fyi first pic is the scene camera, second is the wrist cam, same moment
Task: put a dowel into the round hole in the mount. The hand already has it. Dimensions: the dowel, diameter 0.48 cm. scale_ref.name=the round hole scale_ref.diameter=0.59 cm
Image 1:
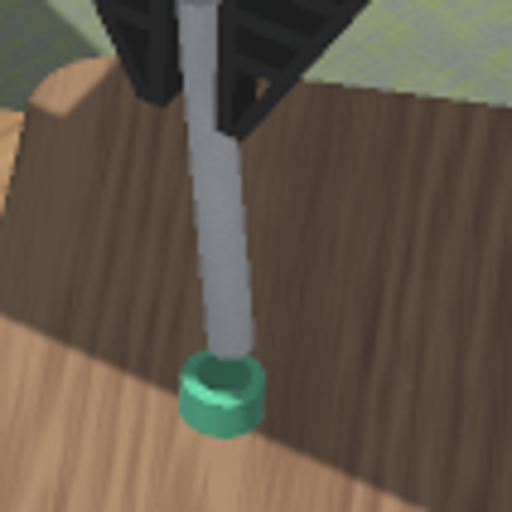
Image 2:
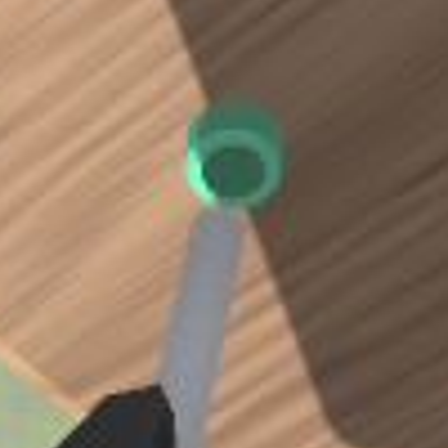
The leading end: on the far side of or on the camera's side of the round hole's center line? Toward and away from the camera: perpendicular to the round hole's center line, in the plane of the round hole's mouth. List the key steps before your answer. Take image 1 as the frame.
Image 1: leading end at (231, 343), round hole at (223, 373)
Image 2: leading end at (218, 230), round hole at (233, 172)
Let g be the gap along the axis, d the offset away from image 1's camera, and s the offset to the right in image 1
s ≈ 0.4 mm
In image 1 it looks 3.1 mm out along the axis: 0.74 g + 0.67 d = 3.1
In image 2 it looks 5.1 mm out along the axis: 0.59 g - 0.56 d + 0.59 s = 5.1
Solving: g = 6.2 mm, d = -2.2 mm
Answer: camera's side
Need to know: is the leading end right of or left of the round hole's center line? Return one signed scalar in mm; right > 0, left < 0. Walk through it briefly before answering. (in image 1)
Leading end at (231, 343), round hole at (223, 373)
Gap along the axis ≈ 6.2 mm
Pushed straight in, it lands at (226, 388)
Its miss has a component of 4.2 px right
Scale that way ≈ 9.76 px/mm
Offset = 4.2 / 9.76 = 0.4 mm
Answer: 0.4
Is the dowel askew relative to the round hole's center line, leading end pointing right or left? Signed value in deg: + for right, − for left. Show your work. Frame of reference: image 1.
Leading end at (231, 343)
30 mm back along its center line: (210, 116)
If it were straight, that would be at (252, 114)
The difference has a component of 41.1 px left
At about 10.19 px/mm, that's 41.1 / 10.19 = 4.0 mm
Its tail end leans asin(4.0 / 30) = 8° that way, so its leading end points right
Answer: 8
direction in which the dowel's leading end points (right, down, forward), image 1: [0.14, 0.81, 0.57]
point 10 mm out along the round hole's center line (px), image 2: (233, 240)
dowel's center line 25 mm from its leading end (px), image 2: (180, 401)
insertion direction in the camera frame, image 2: [0.01, -0.66, 0.75]
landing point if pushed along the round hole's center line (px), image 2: (219, 188)
